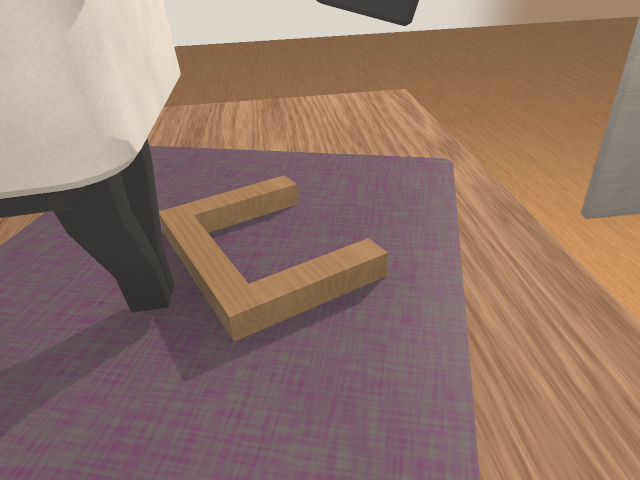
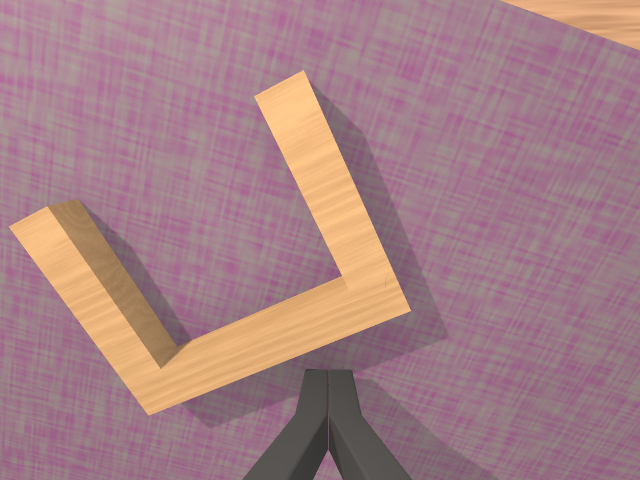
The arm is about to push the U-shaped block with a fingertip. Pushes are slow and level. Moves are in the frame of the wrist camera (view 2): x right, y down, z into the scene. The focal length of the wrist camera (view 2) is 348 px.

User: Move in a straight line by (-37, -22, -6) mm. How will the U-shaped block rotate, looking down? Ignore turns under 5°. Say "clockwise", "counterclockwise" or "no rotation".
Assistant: clockwise

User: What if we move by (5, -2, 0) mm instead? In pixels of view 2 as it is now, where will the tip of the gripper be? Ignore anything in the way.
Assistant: (340, 380)

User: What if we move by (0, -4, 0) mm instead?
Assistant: (328, 376)
